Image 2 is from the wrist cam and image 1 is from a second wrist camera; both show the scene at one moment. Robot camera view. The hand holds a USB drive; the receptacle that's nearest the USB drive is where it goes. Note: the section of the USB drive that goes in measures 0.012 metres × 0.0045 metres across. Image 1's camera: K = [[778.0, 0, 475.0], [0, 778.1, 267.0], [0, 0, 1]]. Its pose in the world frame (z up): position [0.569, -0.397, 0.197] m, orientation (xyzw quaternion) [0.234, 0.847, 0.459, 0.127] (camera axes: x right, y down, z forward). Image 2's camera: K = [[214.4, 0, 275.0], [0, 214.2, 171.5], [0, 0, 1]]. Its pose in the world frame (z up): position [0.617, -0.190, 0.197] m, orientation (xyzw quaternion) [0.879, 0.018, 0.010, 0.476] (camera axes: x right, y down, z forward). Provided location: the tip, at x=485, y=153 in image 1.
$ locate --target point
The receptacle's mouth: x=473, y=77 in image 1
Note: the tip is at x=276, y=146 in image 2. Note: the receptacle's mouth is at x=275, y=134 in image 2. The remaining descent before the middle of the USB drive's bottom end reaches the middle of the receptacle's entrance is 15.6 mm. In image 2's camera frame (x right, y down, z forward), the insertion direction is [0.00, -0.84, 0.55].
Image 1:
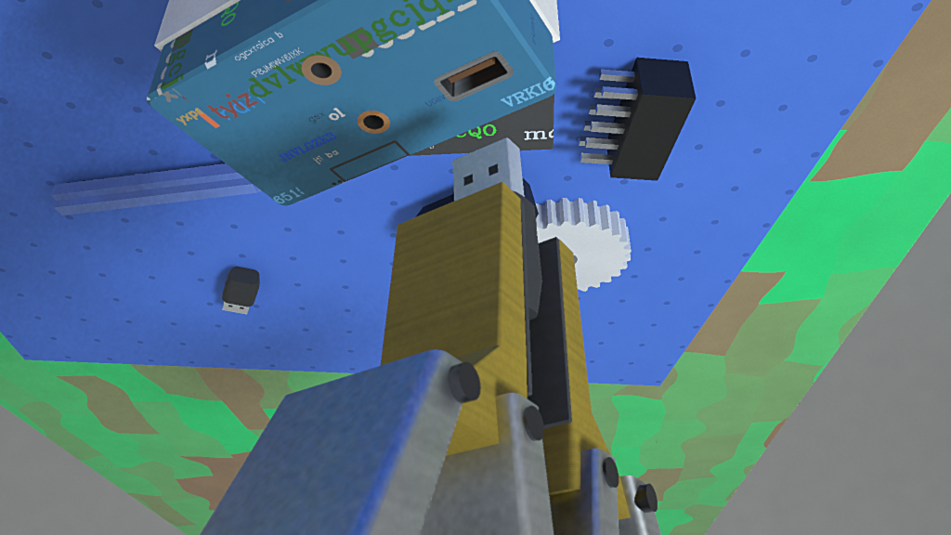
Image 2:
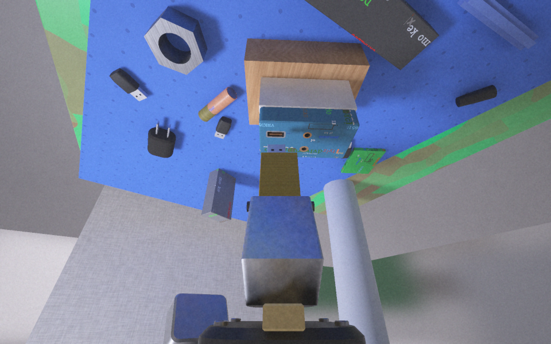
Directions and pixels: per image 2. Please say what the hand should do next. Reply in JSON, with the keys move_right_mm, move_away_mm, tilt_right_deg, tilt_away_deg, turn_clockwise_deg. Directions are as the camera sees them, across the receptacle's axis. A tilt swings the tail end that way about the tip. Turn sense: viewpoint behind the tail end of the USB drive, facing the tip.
{"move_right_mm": -0.4, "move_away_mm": 4.6, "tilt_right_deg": -1, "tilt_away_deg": 8, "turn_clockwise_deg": 2}

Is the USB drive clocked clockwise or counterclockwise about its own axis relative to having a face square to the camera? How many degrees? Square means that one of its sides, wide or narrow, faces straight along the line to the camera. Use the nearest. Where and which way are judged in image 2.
Clockwise, 1°
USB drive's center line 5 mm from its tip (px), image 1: x=487, y=177
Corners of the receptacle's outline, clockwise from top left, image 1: x=439, y=81, x=495, y=55, x=508, y=72, x=452, y=97
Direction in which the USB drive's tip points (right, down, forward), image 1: [-0.06, -0.90, 0.44]
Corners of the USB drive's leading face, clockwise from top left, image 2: x=267, y=144, x=285, y=144, x=285, y=148, x=267, y=149
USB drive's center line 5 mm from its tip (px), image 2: x=276, y=151
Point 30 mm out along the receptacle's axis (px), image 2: x=275, y=167
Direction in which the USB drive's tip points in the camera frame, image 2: [-0.02, -0.76, 0.65]
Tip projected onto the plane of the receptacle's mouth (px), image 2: x=276, y=130
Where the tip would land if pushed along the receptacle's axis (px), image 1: x=484, y=92

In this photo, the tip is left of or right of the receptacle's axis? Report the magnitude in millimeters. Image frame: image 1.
Right, 2.2 mm

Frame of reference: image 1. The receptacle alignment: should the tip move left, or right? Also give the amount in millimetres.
Left, 2.2 mm

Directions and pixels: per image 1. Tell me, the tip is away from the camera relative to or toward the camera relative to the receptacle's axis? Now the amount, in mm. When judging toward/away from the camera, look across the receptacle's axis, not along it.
Away, 4.1 mm
